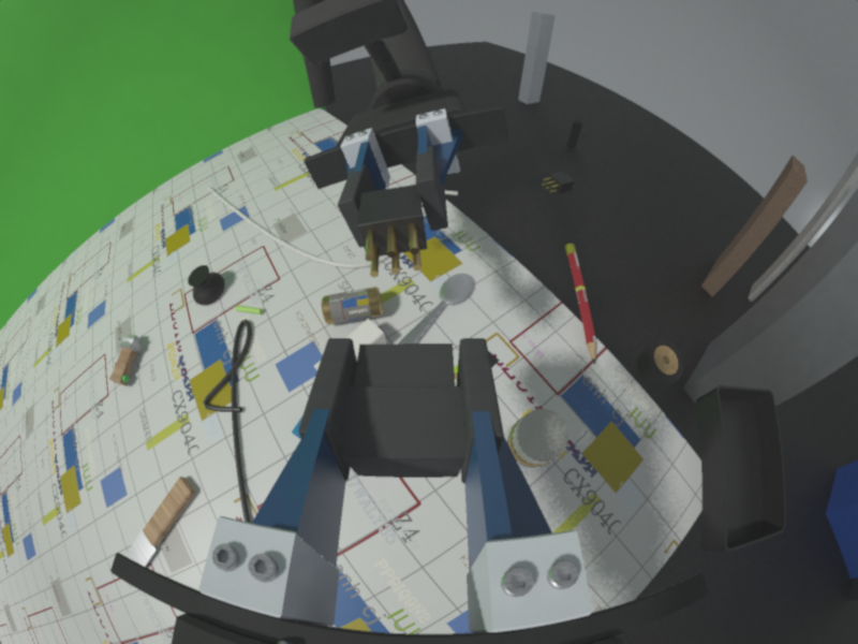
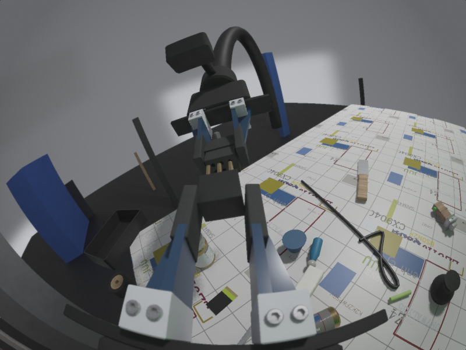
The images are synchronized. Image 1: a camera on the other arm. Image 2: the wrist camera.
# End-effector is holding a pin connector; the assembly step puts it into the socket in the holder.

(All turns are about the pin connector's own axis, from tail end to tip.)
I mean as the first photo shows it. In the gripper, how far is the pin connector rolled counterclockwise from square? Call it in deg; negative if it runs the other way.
-8
